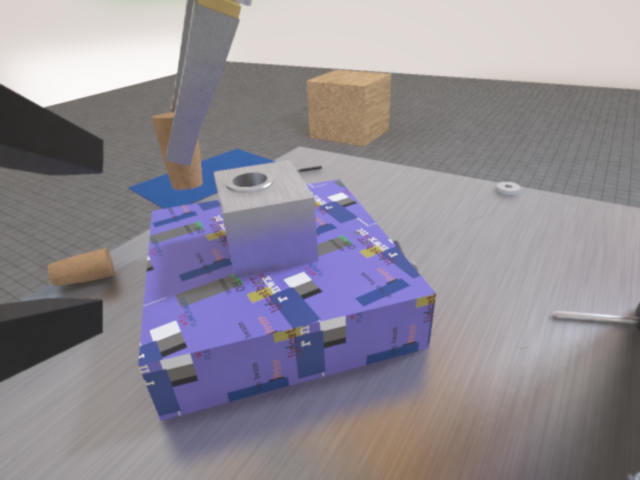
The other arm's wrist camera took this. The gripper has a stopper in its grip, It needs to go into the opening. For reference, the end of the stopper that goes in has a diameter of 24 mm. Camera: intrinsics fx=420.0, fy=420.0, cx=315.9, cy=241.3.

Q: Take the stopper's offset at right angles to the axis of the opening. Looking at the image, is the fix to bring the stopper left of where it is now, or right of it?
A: The fix is to bring it right.
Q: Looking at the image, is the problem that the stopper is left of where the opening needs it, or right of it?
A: It's left of it.
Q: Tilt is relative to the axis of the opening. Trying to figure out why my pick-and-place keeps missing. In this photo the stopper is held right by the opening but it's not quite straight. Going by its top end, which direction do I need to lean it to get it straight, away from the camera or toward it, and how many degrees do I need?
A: Toward the camera, 7°
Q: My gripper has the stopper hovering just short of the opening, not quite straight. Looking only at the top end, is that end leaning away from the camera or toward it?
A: Away from the camera.
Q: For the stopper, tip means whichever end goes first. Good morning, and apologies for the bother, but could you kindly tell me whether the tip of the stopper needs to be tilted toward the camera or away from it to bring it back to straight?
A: Away
